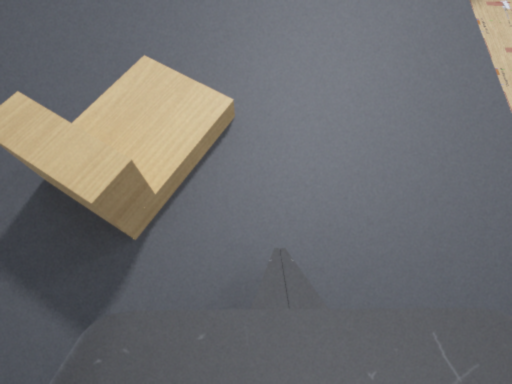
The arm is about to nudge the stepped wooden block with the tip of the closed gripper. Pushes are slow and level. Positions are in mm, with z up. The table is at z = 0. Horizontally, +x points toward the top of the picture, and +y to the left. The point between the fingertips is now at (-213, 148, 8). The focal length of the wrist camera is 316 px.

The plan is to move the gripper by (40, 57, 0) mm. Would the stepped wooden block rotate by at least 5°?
No

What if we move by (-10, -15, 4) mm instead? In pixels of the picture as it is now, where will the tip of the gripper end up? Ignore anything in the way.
(319, 285)

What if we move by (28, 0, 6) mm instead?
(278, 191)
